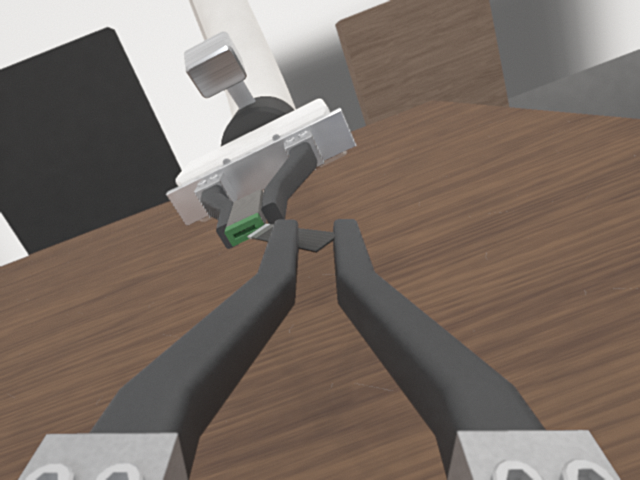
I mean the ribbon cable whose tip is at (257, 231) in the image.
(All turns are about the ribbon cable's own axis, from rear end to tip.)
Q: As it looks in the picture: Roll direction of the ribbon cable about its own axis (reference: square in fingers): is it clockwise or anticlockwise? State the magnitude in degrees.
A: Anticlockwise, 30.5°
